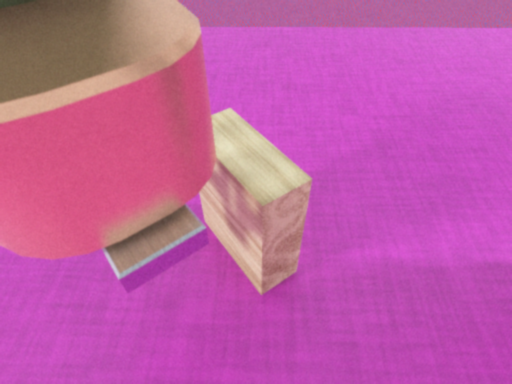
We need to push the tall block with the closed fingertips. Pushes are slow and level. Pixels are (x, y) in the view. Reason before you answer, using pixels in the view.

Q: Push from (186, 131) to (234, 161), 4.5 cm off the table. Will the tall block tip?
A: Center of mass: (246, 204)
The push is 4.5 cm up, and the edge of the base is 3.1 cm past the center of mass.
Tipping takes table friction over about 0.7, and most tables have less.
Answer: No
